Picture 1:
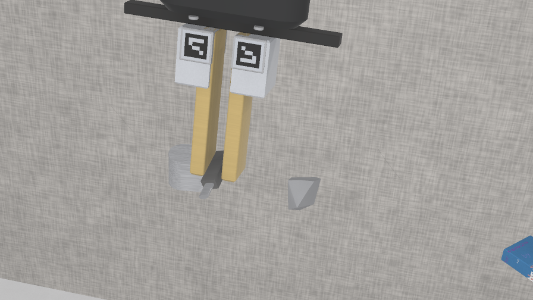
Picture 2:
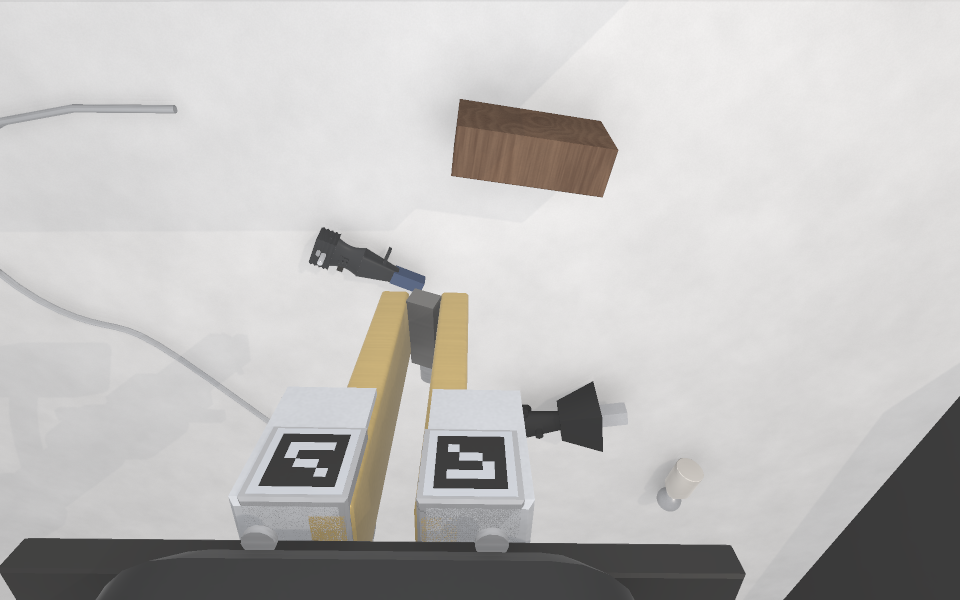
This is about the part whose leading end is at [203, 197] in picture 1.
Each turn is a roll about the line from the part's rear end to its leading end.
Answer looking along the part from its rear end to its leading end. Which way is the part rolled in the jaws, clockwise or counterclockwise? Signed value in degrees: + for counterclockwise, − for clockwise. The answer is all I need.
-21

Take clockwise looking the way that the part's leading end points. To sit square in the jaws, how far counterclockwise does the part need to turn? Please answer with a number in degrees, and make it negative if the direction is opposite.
21

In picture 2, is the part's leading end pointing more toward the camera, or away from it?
away
